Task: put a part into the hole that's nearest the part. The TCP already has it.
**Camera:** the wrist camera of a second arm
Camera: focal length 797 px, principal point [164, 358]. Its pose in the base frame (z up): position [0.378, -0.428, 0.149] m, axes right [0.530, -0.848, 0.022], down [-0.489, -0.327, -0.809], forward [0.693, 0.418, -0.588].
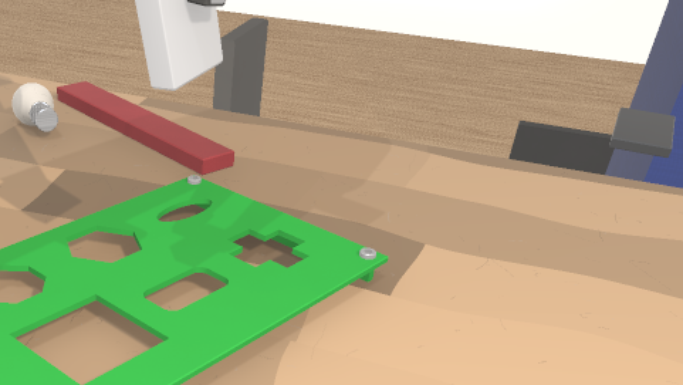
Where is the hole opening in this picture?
[186, 287]
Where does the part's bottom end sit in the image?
[188, 76]
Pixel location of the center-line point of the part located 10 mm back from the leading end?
[182, 39]
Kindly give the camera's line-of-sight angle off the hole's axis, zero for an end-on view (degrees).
59.1
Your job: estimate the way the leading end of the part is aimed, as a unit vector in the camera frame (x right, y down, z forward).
[0.18, 0.78, 0.60]
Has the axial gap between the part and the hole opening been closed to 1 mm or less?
No
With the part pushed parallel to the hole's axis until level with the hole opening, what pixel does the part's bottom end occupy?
[179, 293]
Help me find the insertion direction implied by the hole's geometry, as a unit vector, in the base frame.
[0.00, 0.00, -1.00]
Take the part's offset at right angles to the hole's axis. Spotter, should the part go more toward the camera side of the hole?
No
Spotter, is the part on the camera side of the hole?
Yes
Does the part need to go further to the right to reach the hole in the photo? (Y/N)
Y
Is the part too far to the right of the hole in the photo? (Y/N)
N
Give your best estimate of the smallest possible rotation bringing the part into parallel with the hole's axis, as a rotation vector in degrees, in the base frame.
[9, 7, 0]
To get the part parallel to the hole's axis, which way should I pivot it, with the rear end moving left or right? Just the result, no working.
Right
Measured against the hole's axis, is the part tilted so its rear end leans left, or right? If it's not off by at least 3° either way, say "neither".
Left
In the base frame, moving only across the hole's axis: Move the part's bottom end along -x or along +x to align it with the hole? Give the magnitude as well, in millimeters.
4 mm +x
